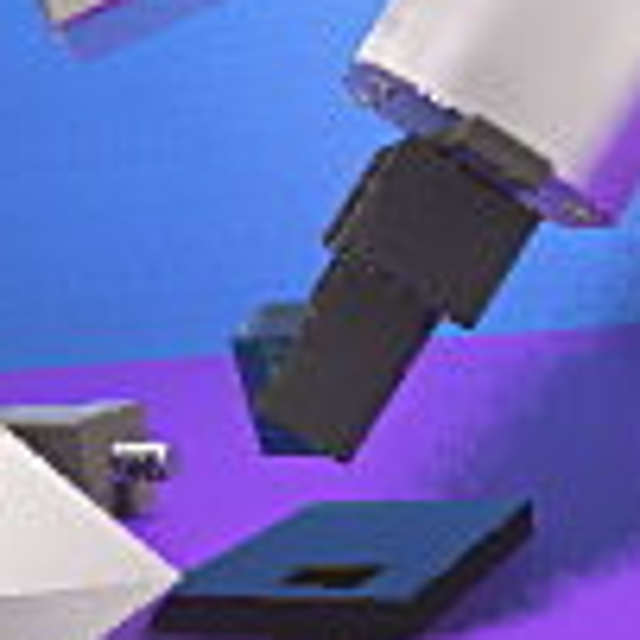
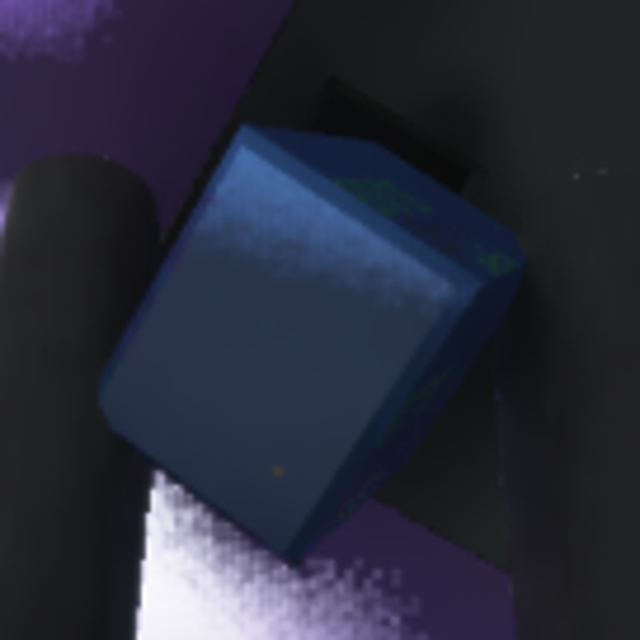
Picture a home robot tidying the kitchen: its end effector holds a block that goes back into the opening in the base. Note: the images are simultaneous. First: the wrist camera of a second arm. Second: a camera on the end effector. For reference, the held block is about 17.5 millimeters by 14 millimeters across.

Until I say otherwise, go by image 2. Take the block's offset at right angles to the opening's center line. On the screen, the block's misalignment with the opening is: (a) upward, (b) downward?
(b) downward
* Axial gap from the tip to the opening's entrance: 26.9 mm
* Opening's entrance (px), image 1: (327, 575)
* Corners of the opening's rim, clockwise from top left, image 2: (334, 89), (473, 174), (368, 341), (232, 264)
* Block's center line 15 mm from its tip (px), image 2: (333, 327)
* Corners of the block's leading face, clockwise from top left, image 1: (292, 424), (364, 423), (342, 456), (267, 456)

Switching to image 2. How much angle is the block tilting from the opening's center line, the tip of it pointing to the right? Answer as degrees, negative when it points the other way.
17.7

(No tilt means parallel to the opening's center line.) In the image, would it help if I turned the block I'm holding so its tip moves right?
No
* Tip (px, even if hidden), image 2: (393, 303)
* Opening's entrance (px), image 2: (351, 219)

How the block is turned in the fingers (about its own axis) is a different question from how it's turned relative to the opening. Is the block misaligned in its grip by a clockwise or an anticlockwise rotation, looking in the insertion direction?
Clockwise
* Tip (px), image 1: (316, 440)
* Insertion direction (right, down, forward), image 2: [0.01, -0.30, 0.95]
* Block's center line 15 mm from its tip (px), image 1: (299, 372)

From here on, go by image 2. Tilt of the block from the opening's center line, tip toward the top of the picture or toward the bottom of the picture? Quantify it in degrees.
8.3 deg down

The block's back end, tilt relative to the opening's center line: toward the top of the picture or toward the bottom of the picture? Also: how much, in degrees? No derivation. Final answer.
8.3 deg up
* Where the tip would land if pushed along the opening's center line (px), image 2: (373, 231)
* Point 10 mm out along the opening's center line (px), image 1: (321, 526)
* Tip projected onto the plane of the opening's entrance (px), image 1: (332, 572)
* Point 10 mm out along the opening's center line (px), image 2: (355, 241)

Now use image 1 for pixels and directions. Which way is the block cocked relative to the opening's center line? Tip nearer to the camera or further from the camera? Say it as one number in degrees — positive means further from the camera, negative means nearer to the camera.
18.4
